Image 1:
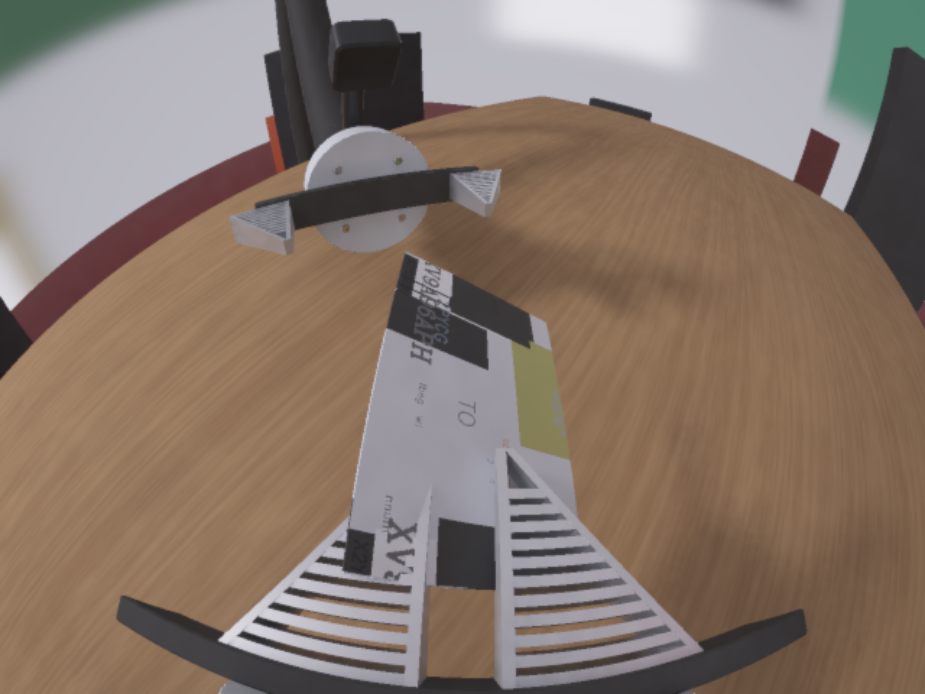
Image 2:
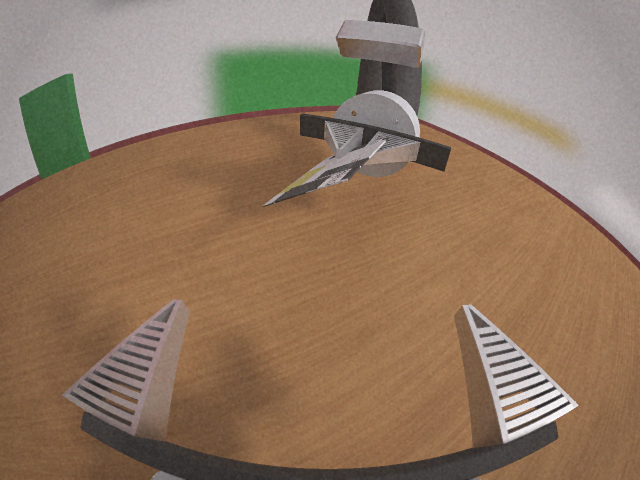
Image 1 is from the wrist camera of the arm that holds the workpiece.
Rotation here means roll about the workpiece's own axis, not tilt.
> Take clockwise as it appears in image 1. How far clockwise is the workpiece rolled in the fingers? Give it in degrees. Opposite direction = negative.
31

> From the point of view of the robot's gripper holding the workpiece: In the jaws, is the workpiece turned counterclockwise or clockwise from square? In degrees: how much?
31° clockwise
